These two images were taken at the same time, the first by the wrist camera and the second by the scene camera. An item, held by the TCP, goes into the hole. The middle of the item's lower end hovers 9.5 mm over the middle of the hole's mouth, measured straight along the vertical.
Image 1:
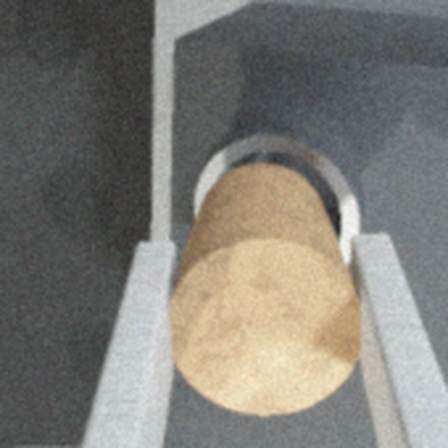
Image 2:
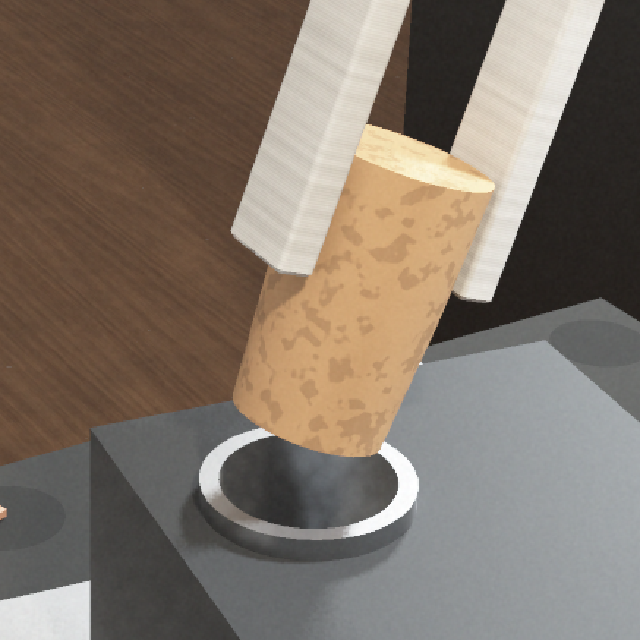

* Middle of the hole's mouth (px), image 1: (273, 218)
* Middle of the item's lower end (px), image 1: (260, 224)
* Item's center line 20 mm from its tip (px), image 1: (262, 264)
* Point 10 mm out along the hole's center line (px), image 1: (257, 235)
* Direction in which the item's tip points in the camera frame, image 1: [0.10, -0.36, 0.93]
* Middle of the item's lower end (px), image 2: (307, 420)
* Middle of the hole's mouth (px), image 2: (308, 479)
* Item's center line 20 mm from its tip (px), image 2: (348, 305)
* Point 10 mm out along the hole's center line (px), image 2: (311, 424)
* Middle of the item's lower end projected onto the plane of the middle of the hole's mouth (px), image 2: (304, 472)
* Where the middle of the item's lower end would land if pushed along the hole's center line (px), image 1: (275, 208)

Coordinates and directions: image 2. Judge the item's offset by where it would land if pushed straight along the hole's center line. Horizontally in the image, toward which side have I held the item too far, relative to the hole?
The left.

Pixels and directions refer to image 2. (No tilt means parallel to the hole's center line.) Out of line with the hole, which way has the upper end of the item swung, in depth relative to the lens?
Away from the lens

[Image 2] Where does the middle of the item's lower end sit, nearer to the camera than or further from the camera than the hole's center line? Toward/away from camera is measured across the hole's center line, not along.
Further

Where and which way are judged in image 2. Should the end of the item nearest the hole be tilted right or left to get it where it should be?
right

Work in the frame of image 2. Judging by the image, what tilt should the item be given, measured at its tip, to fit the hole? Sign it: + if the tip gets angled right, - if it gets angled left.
16.4°

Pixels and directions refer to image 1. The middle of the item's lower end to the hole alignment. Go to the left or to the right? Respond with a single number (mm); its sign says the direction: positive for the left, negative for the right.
0
